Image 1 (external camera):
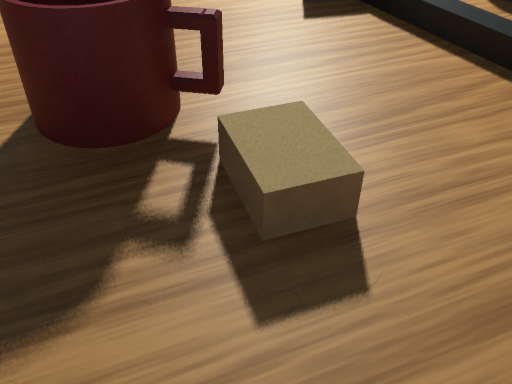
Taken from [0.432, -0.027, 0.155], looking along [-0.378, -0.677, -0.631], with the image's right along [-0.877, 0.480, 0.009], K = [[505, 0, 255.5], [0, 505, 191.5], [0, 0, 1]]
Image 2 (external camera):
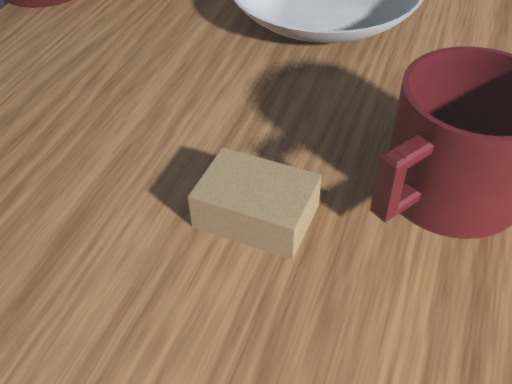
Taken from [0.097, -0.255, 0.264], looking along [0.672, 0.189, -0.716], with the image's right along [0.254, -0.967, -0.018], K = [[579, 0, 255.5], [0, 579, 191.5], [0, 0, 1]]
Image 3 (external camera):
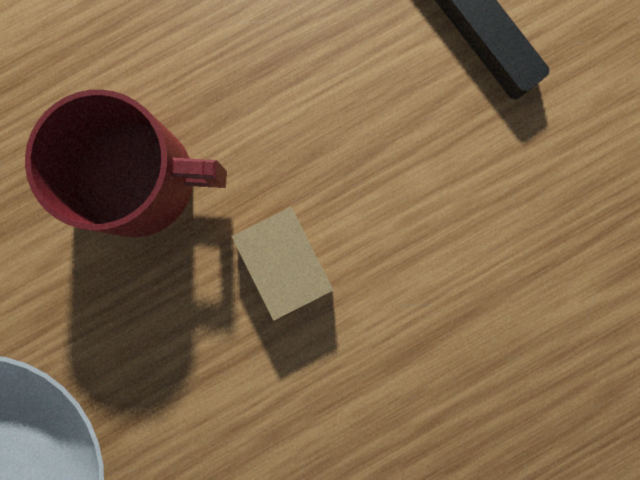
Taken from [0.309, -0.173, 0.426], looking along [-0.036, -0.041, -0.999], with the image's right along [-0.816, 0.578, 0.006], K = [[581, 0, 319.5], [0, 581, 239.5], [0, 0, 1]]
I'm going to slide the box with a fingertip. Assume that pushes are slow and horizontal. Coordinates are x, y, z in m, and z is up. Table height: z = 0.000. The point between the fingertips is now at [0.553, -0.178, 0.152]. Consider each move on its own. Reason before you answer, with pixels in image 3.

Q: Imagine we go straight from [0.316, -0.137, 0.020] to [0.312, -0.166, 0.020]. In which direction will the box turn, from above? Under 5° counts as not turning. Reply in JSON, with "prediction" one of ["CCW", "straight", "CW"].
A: Center of mass: [283, 263]
Path: [337, 318] to [318, 281]
Looking along the push, its line passes 0.017 m right of the center of mass.
Pushing on the right turns it counterclockwise.
Answer: {"prediction": "CCW"}

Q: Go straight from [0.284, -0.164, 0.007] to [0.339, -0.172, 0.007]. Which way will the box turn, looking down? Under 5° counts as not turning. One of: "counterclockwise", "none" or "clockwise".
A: Center of mass: [283, 263]
Path: [352, 261] to [282, 296]
Looking along the push, its line passes 0.021 m left of the center of mass.
Pushing on the left turns it clockwise.
Answer: clockwise

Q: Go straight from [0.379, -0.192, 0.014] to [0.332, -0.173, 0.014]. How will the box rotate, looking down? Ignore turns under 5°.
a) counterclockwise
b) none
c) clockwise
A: Center of mass: [283, 263]
Path: [219, 306] to [289, 289]
Looking along the push, its line passes 0.019 m right of the center of mass.
Pushing on the right turns it counterclockwise.
Answer: a

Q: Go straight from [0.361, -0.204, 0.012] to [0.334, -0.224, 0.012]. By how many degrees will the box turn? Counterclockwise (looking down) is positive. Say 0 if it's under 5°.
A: Center of mass: [283, 263]
Path: [231, 278] to [246, 233]
Looking along the push, its line passes 0.032 m left of the center of mass.
Pushing on the left turns it clockwise.
Answer: -26

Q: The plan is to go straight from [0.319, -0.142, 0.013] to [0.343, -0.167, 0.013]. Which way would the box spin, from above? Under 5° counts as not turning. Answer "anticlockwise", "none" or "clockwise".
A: Center of mass: [283, 263]
Path: [330, 315] to [281, 306]
Looking along the push, its line passes 0.030 m left of the center of mass.
Pushing on the left turns it clockwise.
Answer: clockwise
